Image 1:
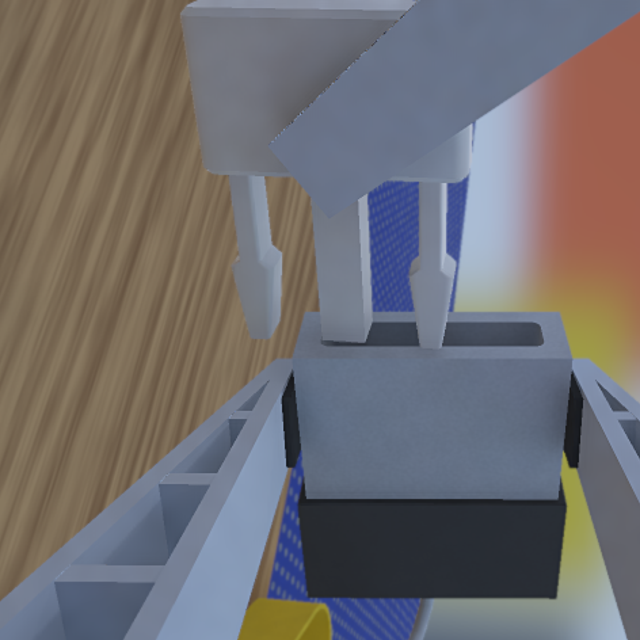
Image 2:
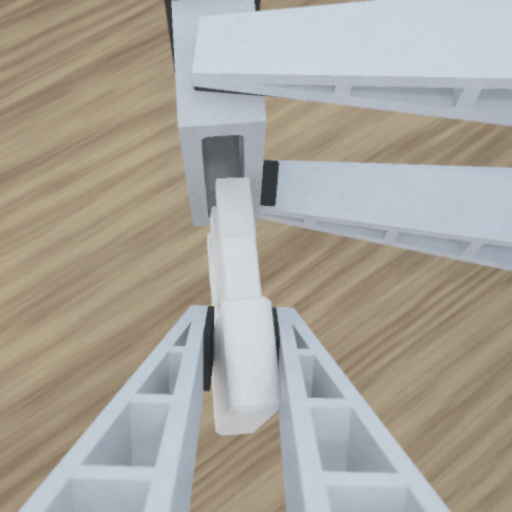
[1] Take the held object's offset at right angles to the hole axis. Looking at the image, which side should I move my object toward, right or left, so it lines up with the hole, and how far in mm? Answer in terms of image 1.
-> Right, 14.6 mm

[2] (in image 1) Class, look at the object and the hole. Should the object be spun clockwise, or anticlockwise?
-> anticlockwise

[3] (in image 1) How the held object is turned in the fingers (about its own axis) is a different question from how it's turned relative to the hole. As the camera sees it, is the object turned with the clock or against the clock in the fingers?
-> with

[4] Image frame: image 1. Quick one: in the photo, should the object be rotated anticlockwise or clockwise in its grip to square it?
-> It should be rotated anticlockwise in its grip.

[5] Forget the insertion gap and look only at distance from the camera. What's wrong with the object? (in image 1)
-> Too far from the camera.
